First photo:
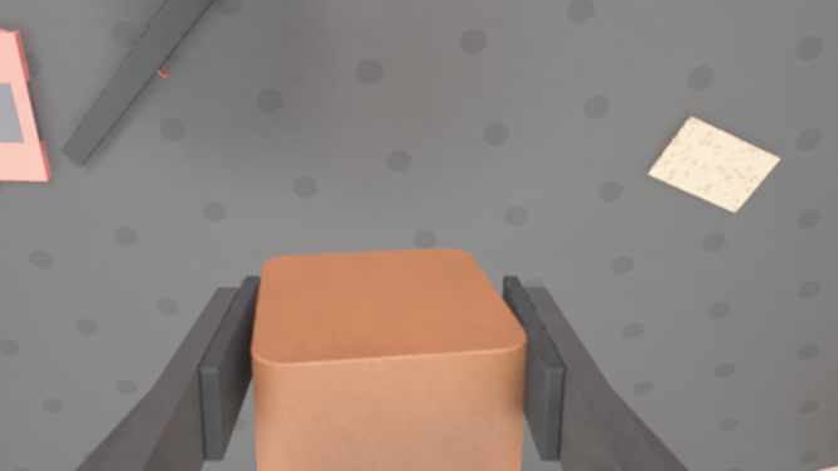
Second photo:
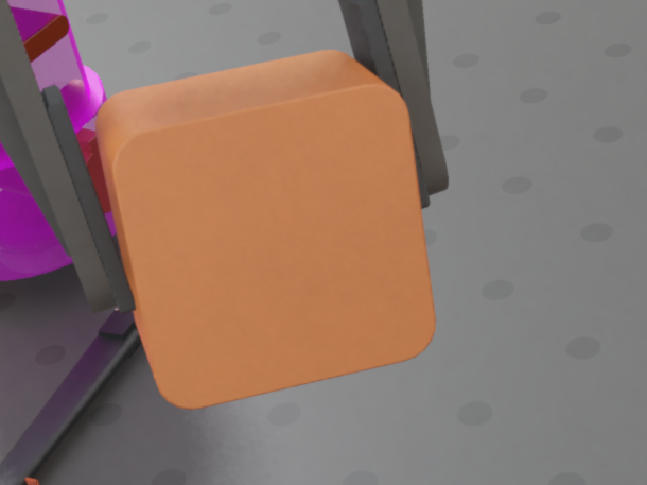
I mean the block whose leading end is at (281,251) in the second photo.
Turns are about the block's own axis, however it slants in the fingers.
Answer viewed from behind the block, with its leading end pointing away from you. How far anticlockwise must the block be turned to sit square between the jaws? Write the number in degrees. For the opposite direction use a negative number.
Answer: -7
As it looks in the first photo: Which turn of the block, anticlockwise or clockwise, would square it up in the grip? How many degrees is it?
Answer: 7 deg clockwise
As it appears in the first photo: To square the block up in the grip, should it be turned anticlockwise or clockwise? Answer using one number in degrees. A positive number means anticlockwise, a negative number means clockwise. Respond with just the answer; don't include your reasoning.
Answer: -7
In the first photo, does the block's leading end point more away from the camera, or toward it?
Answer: Away
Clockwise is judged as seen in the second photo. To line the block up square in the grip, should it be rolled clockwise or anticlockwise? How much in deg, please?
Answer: 7 deg anticlockwise
